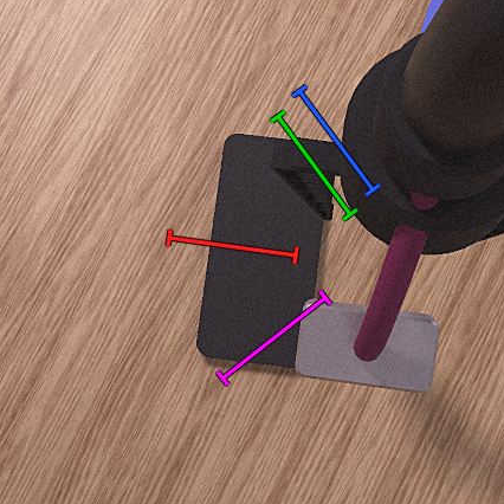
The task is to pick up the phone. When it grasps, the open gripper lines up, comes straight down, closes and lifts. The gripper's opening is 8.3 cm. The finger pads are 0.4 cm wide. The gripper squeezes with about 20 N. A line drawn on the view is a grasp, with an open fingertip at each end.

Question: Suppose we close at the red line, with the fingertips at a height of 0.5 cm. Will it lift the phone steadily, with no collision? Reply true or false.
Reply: false
